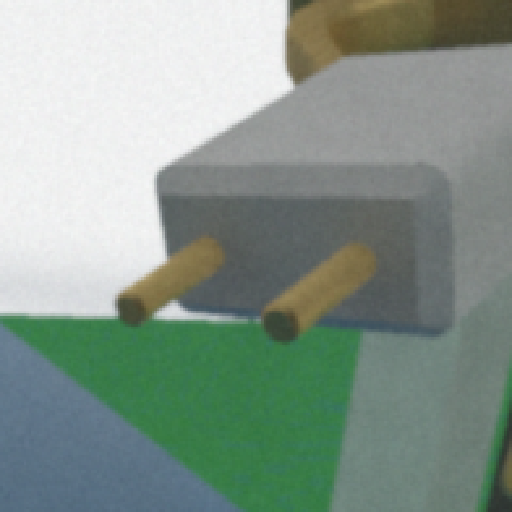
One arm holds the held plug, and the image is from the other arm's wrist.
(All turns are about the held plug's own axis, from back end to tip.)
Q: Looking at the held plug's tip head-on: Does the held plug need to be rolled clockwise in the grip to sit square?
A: yes
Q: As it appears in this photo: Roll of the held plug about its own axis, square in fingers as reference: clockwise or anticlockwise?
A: anticlockwise
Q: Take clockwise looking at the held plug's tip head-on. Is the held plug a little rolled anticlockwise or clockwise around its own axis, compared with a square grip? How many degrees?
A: 5° anticlockwise
